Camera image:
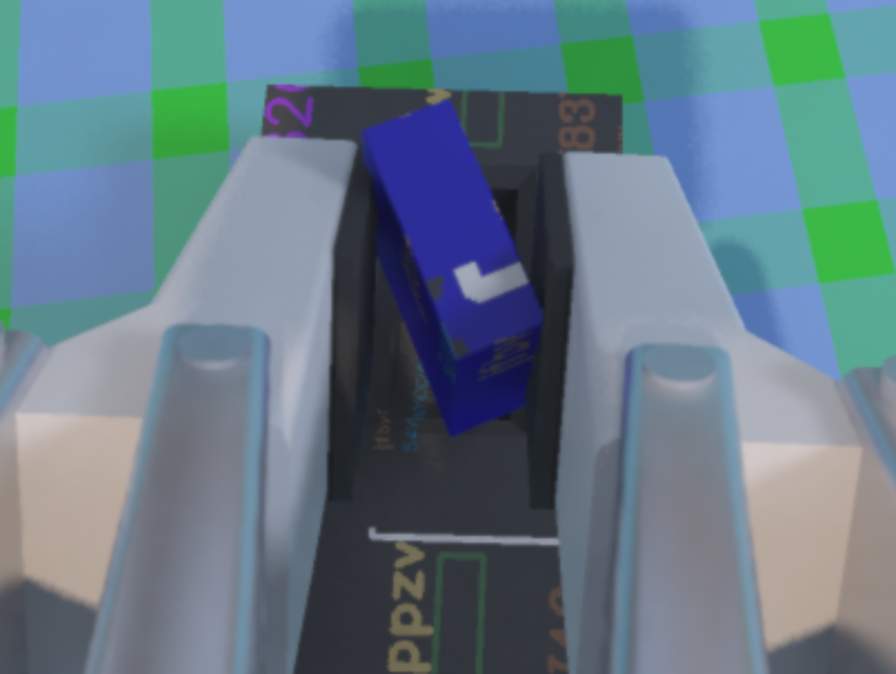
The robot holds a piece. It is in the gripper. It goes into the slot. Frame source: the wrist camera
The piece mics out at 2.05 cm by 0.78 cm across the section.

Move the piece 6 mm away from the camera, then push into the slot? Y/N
No. Tilt the piece's tail end 3° left, pivoting on its bottom. Twist it 25° clockwise, as seen from its tail end. Then make that move, and push it straight in.
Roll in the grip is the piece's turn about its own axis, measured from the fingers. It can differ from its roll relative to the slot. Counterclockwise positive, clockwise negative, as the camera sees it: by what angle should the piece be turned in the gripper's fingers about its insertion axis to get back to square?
-25°
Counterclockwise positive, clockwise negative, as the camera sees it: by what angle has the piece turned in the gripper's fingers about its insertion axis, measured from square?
25°
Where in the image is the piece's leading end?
(447, 322)
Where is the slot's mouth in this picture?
(454, 292)
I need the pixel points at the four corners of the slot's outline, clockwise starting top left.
(403, 178), (517, 182), (510, 415), (387, 412)
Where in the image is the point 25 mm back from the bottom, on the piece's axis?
(451, 239)
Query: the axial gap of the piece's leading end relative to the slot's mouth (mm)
10 mm
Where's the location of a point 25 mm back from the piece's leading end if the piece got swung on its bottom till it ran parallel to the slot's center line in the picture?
(434, 238)
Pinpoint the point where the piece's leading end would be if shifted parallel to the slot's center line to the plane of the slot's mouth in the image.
(451, 349)
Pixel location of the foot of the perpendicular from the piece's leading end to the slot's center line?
(451, 264)
